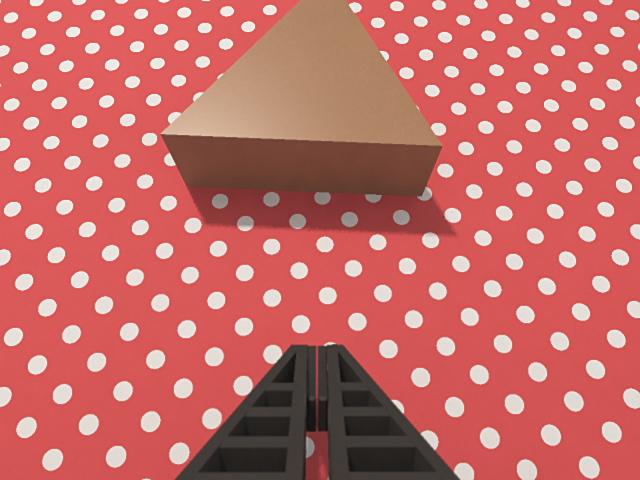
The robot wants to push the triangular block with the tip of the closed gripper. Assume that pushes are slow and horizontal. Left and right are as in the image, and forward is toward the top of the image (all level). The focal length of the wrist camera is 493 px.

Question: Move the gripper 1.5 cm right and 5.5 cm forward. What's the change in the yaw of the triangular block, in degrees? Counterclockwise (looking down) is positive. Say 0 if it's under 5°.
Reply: 18
